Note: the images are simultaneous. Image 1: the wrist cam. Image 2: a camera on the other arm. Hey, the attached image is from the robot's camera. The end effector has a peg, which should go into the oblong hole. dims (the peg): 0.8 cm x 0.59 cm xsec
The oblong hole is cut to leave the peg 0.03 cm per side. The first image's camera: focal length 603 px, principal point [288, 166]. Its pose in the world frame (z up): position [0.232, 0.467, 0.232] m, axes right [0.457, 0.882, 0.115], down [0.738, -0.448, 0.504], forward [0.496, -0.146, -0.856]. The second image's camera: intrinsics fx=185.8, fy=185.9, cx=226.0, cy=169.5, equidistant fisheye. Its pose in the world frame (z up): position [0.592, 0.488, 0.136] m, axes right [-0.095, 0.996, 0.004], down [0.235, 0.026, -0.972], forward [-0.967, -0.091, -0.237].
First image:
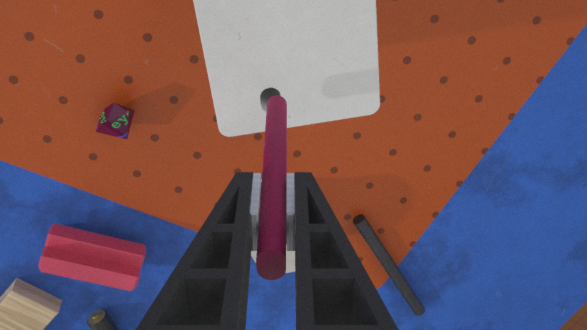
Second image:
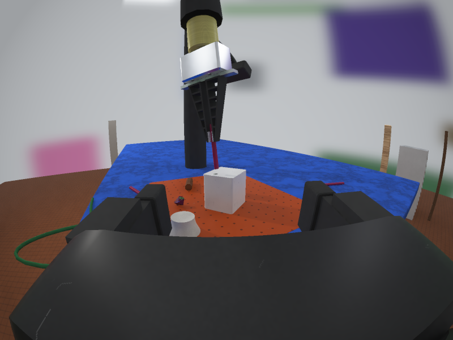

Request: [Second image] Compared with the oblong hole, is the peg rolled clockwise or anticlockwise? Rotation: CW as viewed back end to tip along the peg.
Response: clockwise
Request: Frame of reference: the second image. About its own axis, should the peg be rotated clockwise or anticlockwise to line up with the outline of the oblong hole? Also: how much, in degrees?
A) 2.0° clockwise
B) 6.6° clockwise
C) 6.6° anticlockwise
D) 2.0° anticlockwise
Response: C
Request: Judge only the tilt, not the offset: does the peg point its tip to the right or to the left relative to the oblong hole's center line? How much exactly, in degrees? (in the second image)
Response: right, 6.0°
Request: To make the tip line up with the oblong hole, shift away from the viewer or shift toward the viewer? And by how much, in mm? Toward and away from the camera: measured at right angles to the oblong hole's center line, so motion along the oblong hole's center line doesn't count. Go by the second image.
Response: toward, 0.6 mm
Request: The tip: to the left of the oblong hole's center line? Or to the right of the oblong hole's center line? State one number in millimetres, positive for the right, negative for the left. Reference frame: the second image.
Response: 1.7
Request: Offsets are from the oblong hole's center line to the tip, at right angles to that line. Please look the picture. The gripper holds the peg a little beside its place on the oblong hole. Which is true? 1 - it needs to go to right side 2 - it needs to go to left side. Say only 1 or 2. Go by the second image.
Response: 2
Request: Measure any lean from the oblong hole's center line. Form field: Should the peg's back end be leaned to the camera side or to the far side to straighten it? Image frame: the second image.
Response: The back end should be leaned 3.0° to the camera side.
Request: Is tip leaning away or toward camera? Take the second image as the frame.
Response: toward
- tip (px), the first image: [276, 107]
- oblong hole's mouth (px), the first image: [271, 100]
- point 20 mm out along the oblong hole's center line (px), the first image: [277, 129]
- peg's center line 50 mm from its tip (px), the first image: [273, 203]
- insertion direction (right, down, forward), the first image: [-0.11, -0.50, 0.86]
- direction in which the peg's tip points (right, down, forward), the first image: [0.00, -0.52, 0.85]
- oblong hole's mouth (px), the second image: [215, 173]
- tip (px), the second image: [216, 168]
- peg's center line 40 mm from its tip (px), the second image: [213, 143]
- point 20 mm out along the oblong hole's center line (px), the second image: [215, 161]
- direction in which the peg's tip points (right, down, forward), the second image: [0.10, 0.98, 0.19]
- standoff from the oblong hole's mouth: 8.4 mm
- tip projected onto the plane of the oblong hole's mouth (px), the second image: [216, 173]
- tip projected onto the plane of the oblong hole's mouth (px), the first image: [274, 96]
